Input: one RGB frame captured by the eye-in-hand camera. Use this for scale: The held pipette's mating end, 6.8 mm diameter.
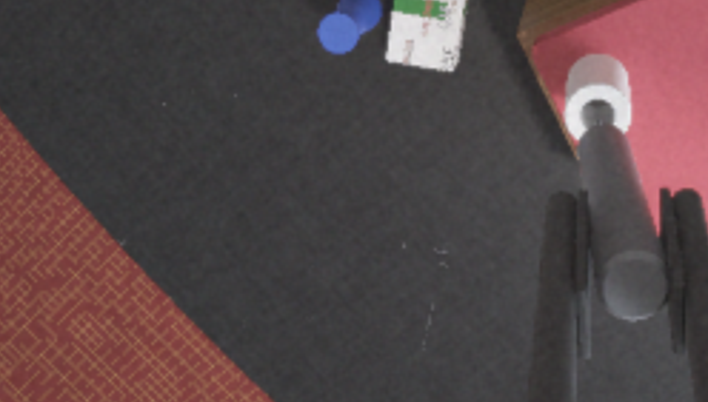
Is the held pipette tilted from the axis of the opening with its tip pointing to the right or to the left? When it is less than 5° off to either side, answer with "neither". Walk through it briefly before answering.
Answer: Tip at [597, 122]
50 mm back along its center line: [613, 193]
If it were straight, that would be at [597, 212]
The difference has a component of 15.7 px to the right
At about 5.27 px/mm, that's 15.7 / 5.27 = 3.0 mm
Its back end leans asin(3.0 / 50) = 3° that way, so its tip points to the left
So: neither
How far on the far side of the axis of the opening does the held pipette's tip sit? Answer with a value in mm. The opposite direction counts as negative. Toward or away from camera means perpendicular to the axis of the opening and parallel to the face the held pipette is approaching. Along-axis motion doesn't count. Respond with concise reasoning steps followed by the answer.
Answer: Tip at [597, 122], opening at [597, 115]
Gap along the axis ≈ 20.5 mm
Pushed straight in, it lands at [597, 95]
Its miss has a component of 20.7 px nearer to the camera
Scale that way ≈ 3.71 px/mm
Offset = 20.7 / 3.71 = 5.6 mm
So: -5.6
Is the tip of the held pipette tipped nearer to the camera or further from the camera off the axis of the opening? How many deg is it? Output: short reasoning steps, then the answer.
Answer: If it were straight, the held pipette would be seen about 20° from end-on
It's seen about 16° from end-on
Its back end leans 20 - 16 = 4° nearer to the camera, so its tip points further from the camera
So: further, 4°
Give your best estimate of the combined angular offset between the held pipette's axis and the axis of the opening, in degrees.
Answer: 6°
